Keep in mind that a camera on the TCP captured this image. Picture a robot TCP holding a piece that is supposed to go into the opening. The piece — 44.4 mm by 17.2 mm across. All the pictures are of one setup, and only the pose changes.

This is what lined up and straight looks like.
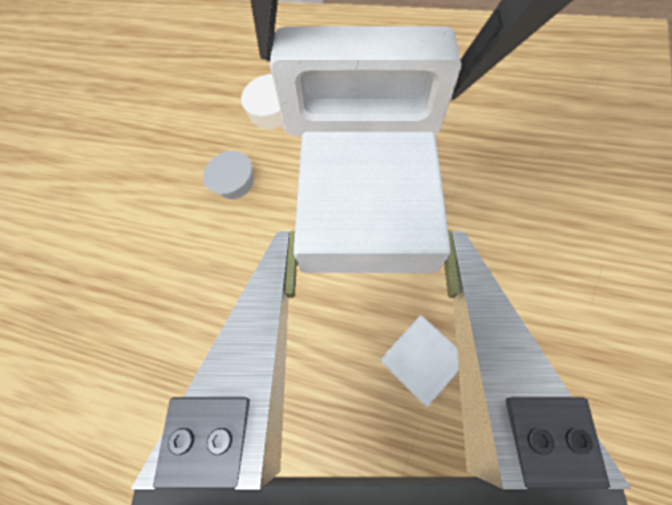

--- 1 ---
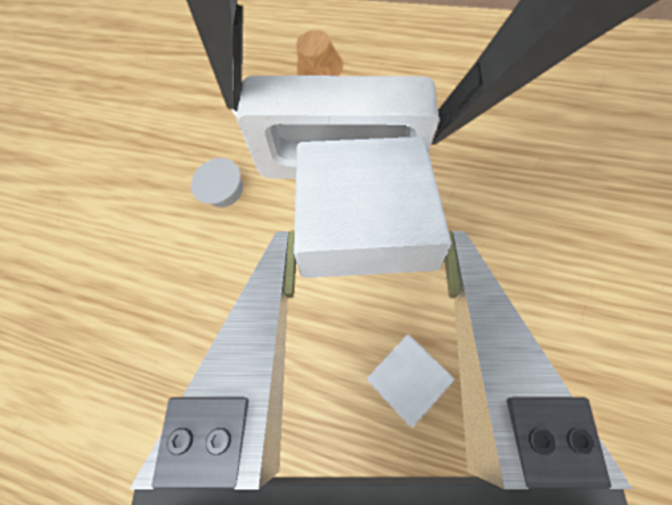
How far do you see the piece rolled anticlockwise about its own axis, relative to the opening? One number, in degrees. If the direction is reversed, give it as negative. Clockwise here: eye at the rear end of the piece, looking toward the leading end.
0.0
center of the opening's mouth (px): (341, 147)
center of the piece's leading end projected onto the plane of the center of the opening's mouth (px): (360, 149)

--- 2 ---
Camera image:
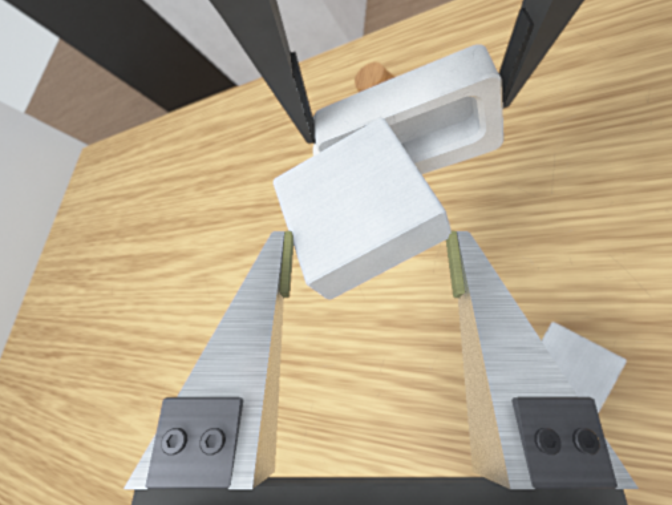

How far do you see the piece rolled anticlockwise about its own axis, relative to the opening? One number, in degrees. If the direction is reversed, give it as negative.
-1.4
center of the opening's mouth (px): (414, 141)
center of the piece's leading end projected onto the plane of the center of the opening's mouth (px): (333, 147)

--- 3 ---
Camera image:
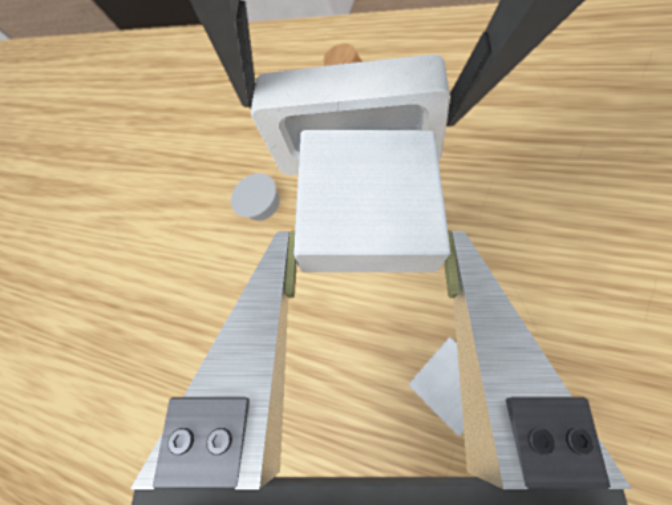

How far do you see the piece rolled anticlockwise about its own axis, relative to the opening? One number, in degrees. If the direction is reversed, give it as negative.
-8.8
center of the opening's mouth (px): (354, 135)
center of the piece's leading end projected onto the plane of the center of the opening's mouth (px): (366, 130)

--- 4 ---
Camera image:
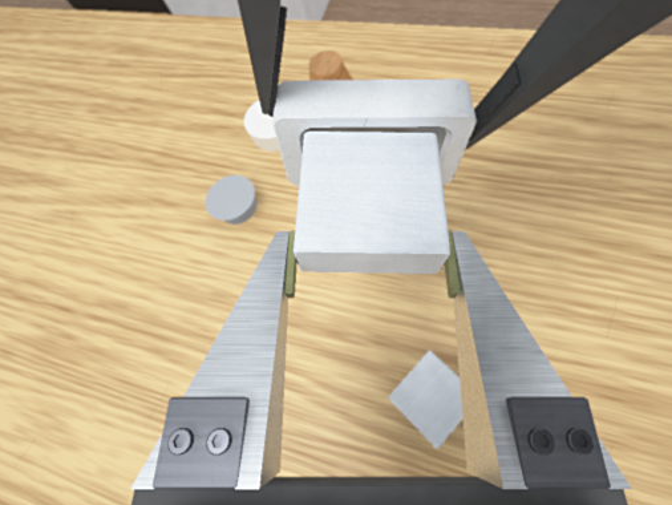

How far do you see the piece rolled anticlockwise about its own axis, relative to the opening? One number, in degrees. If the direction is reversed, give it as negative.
-0.6
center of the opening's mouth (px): (374, 151)
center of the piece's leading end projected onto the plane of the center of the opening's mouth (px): (369, 146)

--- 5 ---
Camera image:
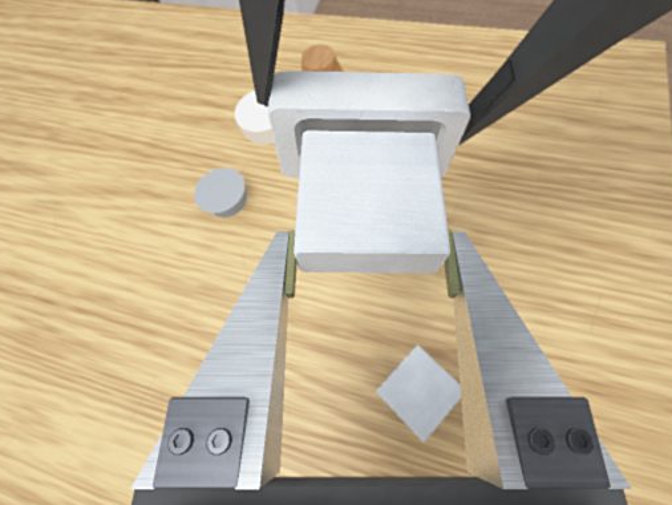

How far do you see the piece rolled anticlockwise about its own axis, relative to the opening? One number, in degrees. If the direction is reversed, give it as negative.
0.0
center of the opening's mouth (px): (369, 144)
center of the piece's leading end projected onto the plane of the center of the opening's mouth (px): (367, 140)
